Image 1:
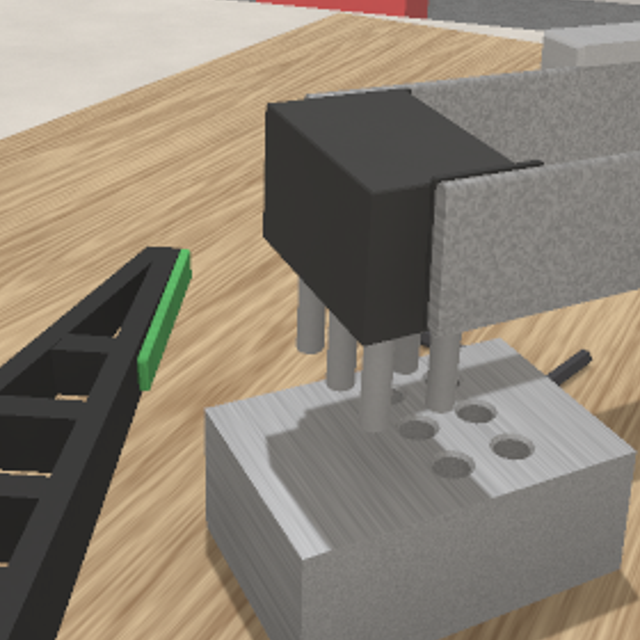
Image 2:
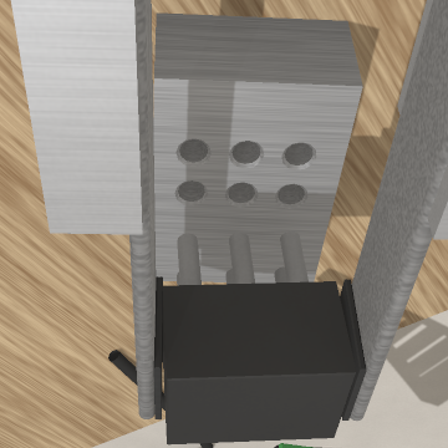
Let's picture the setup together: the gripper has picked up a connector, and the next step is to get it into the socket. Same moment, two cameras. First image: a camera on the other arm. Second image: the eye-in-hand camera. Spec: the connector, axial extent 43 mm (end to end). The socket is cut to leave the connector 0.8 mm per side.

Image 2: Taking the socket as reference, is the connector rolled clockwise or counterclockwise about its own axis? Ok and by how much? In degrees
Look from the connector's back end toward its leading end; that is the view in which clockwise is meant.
Counterclockwise, 1°
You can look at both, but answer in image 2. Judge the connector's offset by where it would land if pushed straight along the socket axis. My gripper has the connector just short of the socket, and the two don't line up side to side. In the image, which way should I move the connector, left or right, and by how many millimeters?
Right, 2.9 mm
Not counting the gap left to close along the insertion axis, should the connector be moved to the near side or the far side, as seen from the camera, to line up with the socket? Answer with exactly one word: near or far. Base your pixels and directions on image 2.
near
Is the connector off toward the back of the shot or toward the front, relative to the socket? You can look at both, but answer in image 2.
Toward the back
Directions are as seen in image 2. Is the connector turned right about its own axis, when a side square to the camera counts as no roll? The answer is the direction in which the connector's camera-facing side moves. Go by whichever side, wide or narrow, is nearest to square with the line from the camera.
Yes
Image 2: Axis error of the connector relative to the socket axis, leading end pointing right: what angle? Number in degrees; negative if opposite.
-3
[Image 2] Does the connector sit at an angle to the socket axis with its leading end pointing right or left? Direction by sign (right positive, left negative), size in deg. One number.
-3
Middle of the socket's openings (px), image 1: (446, 419)
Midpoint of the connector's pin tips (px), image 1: (372, 374)
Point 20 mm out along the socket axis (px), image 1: (453, 318)
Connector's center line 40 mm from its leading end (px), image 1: (387, 154)
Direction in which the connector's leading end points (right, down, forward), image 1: [-0.09, 0.92, 0.38]
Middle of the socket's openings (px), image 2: (244, 175)
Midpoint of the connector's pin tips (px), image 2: (237, 257)
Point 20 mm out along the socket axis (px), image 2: (248, 236)
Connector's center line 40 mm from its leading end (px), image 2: (254, 397)
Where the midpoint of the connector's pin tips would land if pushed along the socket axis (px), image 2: (234, 221)
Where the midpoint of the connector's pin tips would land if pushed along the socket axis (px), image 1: (370, 437)
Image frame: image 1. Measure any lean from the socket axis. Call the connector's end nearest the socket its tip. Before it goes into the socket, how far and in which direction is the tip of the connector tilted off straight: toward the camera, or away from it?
3° away from the camera
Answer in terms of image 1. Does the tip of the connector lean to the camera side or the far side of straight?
It leans to the far side, by 3°.
